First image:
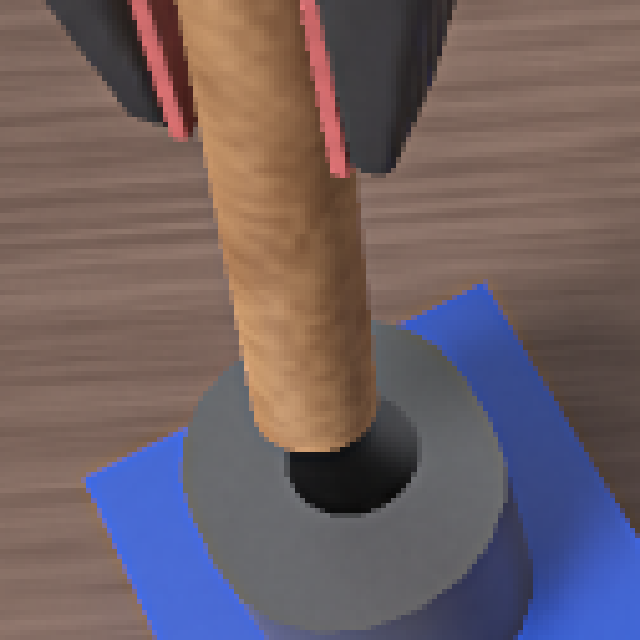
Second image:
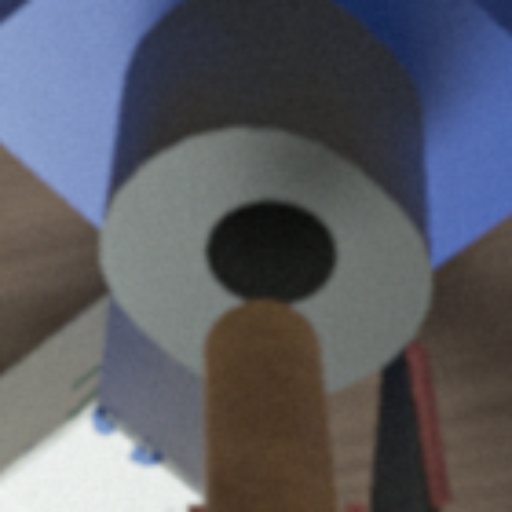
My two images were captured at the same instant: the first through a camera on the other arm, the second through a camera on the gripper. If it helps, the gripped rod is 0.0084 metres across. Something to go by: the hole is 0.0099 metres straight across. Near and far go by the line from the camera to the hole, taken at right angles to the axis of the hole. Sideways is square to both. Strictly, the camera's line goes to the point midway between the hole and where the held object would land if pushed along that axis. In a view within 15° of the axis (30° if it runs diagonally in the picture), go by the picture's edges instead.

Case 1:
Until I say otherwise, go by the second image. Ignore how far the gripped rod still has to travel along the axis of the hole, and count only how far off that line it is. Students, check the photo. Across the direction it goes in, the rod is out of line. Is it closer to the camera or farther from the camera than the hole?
Farther
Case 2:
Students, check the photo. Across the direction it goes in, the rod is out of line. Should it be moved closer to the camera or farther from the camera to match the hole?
Closer
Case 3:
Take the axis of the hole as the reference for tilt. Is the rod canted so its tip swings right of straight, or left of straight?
Left
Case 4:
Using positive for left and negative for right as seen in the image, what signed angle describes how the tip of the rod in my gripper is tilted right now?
3°
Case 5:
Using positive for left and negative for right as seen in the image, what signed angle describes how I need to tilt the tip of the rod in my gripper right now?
-3°
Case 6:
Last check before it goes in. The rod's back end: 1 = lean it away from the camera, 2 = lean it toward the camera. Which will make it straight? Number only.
1
